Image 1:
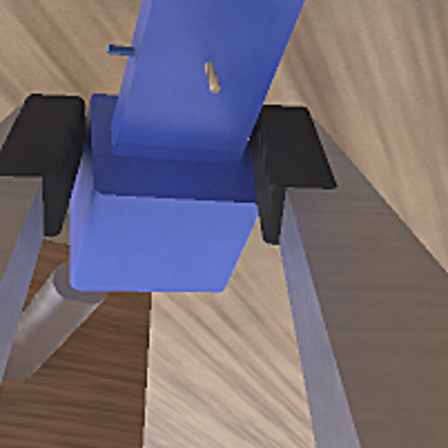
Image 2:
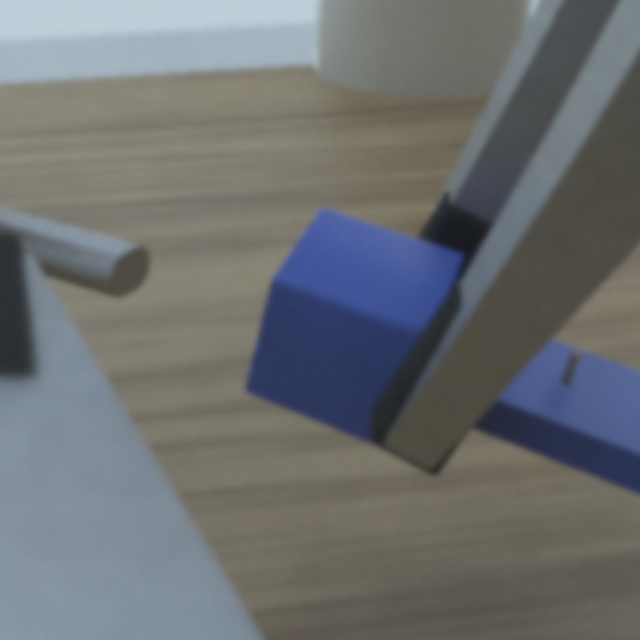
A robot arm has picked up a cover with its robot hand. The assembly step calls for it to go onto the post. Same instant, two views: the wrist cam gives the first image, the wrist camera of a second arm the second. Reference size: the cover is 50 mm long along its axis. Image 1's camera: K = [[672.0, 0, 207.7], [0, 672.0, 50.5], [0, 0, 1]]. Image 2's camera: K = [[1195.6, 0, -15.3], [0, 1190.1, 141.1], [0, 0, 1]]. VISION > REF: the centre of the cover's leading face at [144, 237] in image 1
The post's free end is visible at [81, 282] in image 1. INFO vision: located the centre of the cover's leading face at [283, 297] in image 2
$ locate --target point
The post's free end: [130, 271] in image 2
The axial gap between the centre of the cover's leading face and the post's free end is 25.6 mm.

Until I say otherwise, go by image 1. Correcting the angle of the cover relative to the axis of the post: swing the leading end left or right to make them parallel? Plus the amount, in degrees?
left, 12 degrees
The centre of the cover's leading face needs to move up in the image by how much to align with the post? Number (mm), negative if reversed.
3.4
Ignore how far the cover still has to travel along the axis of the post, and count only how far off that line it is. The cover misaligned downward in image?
Yes
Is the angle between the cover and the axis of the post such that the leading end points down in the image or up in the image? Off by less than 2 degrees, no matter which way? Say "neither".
down
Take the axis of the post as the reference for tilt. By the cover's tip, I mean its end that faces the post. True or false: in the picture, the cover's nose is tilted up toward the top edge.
False
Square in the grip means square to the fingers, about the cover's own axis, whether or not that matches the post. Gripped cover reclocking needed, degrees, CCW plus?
-9°
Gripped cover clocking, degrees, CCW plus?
+9°
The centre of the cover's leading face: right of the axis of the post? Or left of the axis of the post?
right
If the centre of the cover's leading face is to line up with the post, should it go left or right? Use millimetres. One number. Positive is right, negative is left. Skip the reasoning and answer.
-1.2
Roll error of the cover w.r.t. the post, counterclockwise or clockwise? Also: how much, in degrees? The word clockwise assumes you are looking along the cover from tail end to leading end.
counterclockwise, 5 degrees
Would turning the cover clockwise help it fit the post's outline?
Yes.
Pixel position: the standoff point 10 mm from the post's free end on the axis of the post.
[102, 258]
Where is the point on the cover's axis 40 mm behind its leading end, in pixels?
[217, 15]
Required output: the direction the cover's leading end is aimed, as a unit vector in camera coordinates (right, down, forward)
[-0.26, 0.80, 0.54]
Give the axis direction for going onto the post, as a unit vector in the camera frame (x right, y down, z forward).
[-0.46, 0.62, 0.64]
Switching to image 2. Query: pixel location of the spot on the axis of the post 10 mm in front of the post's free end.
[188, 288]
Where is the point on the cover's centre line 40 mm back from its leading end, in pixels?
[605, 417]
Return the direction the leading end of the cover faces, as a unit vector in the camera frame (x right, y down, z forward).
[-0.86, -0.31, 0.41]
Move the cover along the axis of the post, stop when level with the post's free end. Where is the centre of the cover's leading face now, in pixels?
[125, 252]
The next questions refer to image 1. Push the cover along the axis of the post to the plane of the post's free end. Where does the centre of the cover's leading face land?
[85, 302]
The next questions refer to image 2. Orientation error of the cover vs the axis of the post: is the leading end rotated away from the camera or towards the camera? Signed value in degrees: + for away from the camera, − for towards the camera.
-16
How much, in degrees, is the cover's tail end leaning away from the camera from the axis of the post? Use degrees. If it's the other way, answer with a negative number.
16
